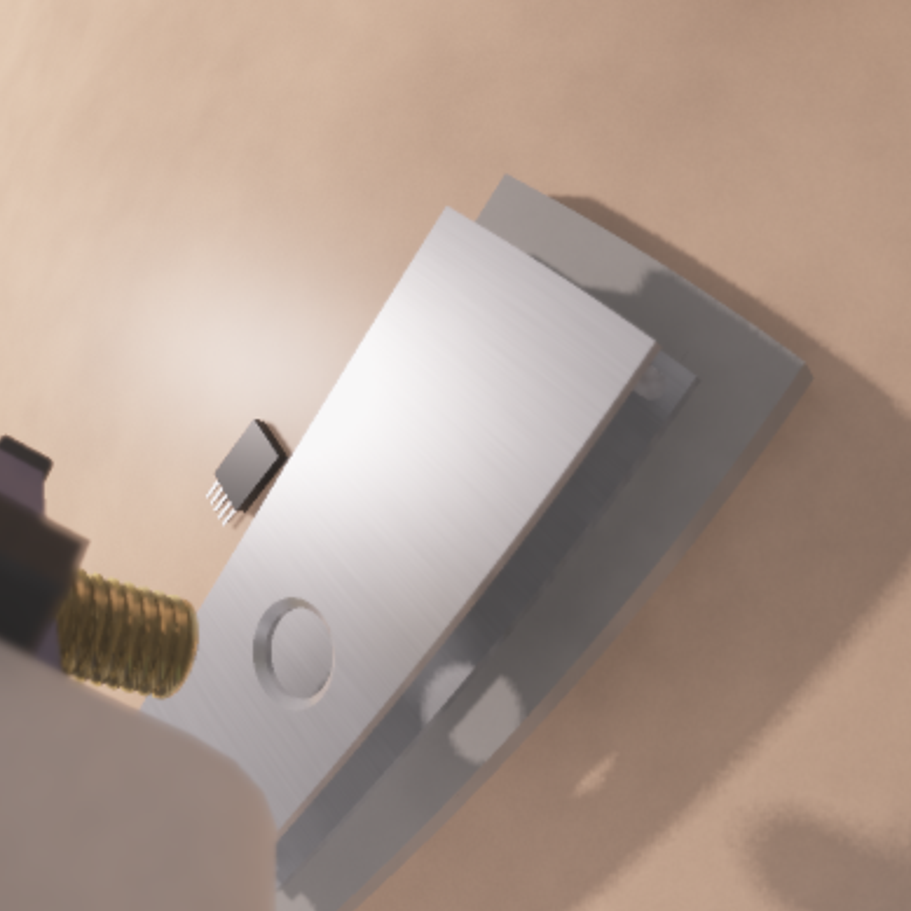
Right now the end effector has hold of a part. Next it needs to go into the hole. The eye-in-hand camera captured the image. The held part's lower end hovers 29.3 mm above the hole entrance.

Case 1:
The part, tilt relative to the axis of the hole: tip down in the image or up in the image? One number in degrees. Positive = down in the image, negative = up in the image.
14.4
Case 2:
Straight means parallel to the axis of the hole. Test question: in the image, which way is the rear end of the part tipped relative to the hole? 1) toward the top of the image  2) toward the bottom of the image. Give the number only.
1
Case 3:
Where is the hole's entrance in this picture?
(291, 654)
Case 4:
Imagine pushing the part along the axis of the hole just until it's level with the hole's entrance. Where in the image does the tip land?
(306, 641)
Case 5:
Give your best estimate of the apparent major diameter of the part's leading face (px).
96 px
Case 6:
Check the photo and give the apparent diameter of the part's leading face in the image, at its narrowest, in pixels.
44 px
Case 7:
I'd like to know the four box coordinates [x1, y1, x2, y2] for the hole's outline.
[259, 607, 326, 700]
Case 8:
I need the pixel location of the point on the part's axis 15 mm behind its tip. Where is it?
(82, 626)
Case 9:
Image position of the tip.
(173, 648)
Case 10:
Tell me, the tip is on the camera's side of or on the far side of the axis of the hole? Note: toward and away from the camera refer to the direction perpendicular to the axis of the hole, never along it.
Camera's side
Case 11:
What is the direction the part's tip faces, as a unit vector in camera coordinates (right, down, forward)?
[0.80, 0.28, 0.53]
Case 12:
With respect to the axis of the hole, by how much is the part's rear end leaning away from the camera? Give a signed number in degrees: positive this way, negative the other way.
9.8
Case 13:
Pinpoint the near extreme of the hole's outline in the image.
(326, 651)
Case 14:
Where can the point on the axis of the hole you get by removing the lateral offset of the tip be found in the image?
(159, 662)
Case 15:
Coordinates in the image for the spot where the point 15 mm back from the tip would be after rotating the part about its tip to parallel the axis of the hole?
(89, 652)
